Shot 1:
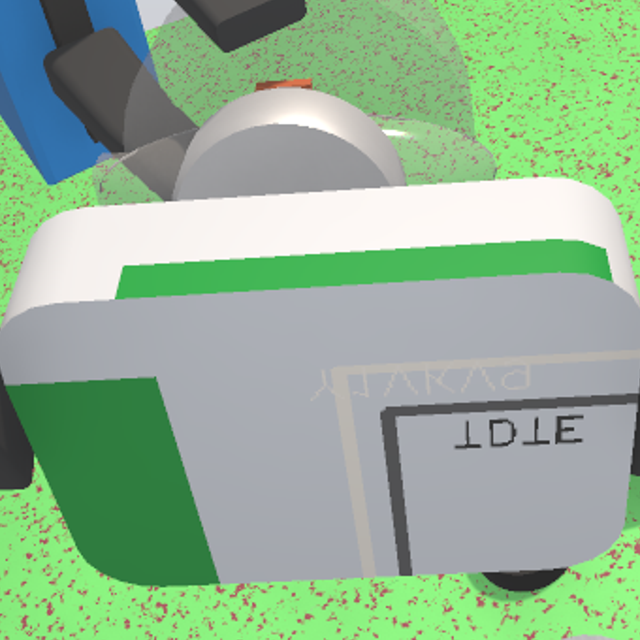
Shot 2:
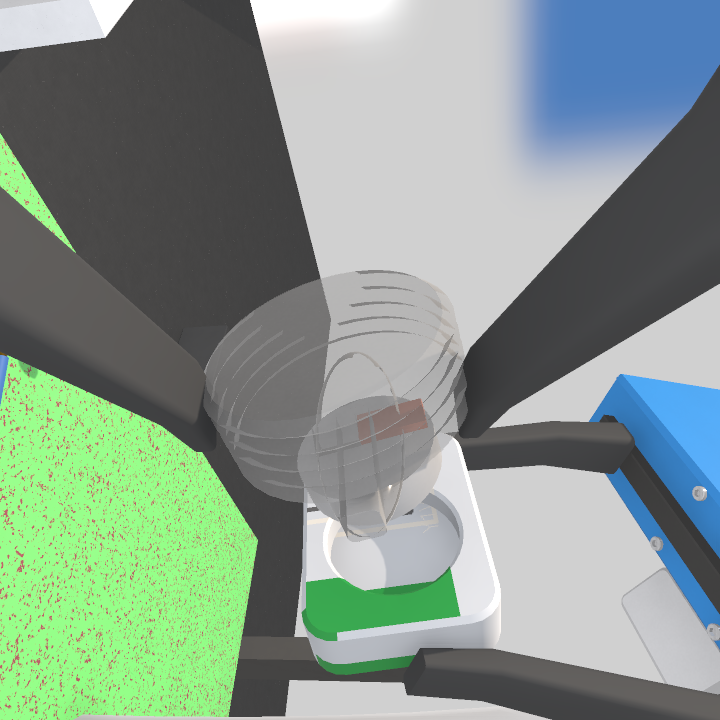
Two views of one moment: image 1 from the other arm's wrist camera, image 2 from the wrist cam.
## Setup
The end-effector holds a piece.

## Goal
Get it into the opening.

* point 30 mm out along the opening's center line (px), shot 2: x=378, y=448
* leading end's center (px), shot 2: x=376, y=472
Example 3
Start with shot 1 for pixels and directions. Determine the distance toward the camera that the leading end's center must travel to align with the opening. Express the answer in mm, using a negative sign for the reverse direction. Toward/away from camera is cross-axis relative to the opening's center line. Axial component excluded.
2
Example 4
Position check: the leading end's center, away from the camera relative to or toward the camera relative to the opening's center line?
away
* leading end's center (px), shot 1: x=288, y=228
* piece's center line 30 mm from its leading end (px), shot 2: x=336, y=373
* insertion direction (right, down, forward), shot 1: [0.00, 0.69, -0.72]
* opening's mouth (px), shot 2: x=392, y=532
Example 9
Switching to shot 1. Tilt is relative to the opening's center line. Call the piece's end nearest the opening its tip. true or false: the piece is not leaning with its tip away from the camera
true
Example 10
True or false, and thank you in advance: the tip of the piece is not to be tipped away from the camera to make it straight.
False
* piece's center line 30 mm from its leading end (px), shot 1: x=304, y=132
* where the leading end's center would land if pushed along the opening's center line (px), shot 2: x=387, y=540
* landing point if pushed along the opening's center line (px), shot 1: x=276, y=359
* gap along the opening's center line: 25 mm
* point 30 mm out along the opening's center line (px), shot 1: x=305, y=194
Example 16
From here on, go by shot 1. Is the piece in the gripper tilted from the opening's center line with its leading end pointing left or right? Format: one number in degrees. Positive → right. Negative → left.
-2
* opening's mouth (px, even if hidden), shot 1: x=292, y=349
